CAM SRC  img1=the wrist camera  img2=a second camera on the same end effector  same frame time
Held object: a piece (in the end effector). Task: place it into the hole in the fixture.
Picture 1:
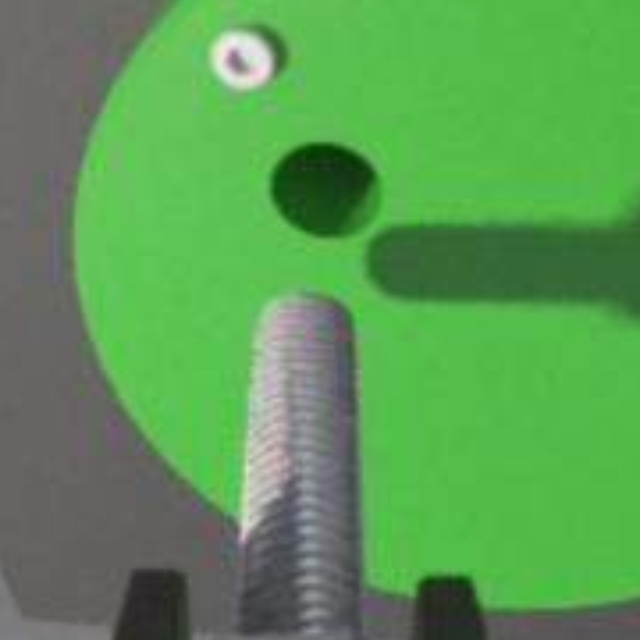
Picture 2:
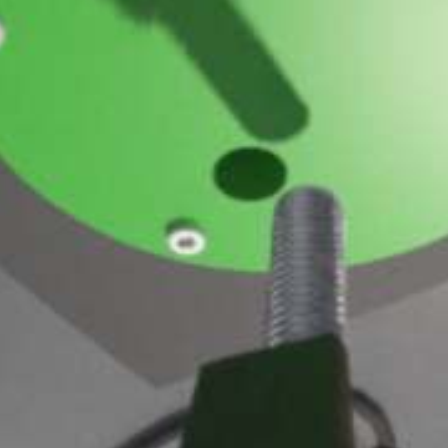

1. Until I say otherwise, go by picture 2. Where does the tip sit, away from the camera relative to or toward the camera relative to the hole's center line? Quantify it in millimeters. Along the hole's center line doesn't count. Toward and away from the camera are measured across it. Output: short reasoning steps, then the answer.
Picture 2: tip at (308, 211), hole at (250, 175)
Picture 1: tip at (306, 329), hole at (326, 191)
Let g be the gap along the axis, d the offset away from picture 2's camera, and s the offset to the right in picture 2
s ≈ 8.2 mm
In picture 2 it looks 5.1 mm out along the axis: 0.69 g + 0.73 d - 0.03 s = 5.1
In picture 1 it looks 1.7 mm across the axis (right is positive): -0.99 d - 0.16 s = 1.7
Solving: g = 11.0 mm, d = -3.0 mm
=> toward, 3.0 mm
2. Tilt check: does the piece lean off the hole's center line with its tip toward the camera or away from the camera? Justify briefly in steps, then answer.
If it were straight, the piece would be seen about 46° from end-on
It's seen about 38° from end-on
Its rear end leans 46 - 38 = 8° toward the camera, so its tip points away from the camera
=> away
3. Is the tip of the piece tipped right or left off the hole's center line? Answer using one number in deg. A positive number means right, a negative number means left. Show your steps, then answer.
Tip at (308, 211)
20 mm back along its center line: (305, 315)
If it were straight, that would be at (317, 329)
The difference has a component of 11.6 px left
At about 8.27 px/mm, that's 11.6 / 8.27 = 1.4 mm
Its rear end leans asin(1.4 / 20) = 4° that way, so its tip points right
=> 4
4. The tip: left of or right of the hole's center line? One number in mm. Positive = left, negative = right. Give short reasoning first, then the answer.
Tip at (308, 211), hole at (250, 175)
Gap along the axis ≈ 11.0 mm
Pushed straight in, it lands at (304, 157)
Its miss has a component of 55.1 px right
Scale that way ≈ 6.76 px/mm
Offset = 55.1 / 6.76 = 8.2 mm
=> -8.2
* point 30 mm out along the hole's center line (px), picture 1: (271, 393)
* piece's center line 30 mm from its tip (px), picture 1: (302, 567)
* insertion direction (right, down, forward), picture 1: [0.16, -0.60, 0.78]
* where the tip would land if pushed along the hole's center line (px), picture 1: (323, 262)
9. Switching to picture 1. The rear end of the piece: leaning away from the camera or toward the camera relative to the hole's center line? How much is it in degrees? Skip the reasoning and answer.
toward, 3°
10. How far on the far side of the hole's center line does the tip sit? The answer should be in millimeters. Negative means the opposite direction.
8.6
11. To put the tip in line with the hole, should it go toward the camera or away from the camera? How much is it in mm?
toward, 8.6 mm
